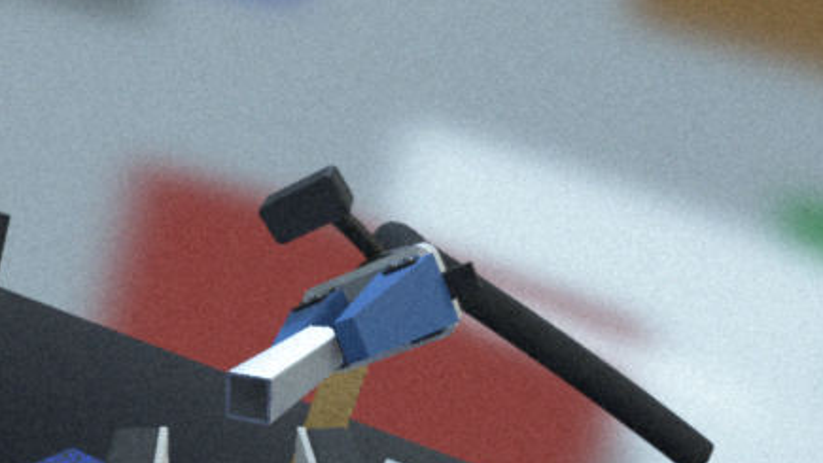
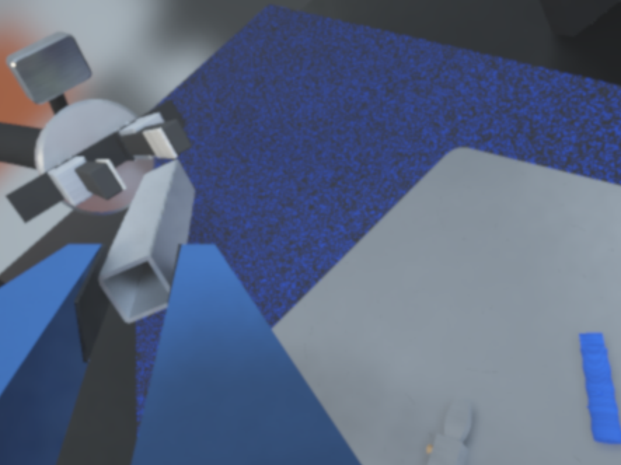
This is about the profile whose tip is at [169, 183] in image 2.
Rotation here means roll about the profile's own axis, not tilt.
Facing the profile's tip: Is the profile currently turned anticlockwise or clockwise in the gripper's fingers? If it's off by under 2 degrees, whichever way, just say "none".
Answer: Clockwise
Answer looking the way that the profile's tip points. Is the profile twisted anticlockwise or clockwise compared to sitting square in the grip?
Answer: Anticlockwise
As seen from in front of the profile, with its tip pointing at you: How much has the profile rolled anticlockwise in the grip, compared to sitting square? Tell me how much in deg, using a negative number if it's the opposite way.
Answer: -26
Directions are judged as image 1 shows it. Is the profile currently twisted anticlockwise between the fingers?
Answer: No
